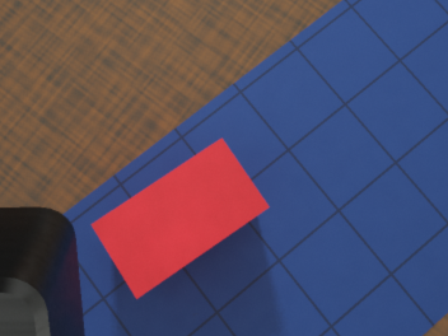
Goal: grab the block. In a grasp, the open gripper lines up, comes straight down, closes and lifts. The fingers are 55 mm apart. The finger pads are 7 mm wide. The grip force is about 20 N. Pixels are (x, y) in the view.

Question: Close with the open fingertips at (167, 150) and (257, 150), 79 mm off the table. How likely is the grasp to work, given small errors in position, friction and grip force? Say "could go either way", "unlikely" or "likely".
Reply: unlikely
